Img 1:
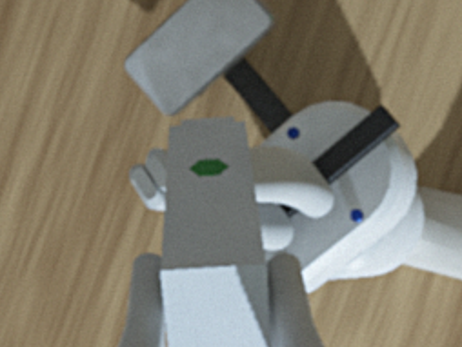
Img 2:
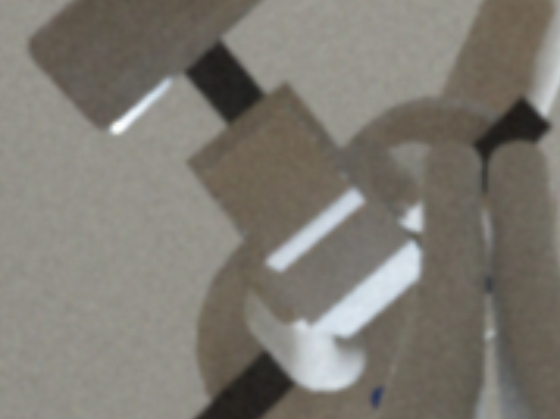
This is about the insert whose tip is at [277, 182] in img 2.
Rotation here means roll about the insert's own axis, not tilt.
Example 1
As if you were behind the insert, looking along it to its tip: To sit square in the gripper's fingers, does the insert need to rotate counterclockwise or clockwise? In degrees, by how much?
4 degrees clockwise

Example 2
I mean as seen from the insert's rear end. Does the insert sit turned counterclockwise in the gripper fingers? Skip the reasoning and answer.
yes

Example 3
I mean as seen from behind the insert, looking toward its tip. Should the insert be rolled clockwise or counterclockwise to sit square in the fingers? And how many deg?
4 degrees clockwise

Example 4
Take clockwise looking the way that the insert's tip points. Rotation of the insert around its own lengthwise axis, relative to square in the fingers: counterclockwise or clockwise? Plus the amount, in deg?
4 degrees counterclockwise
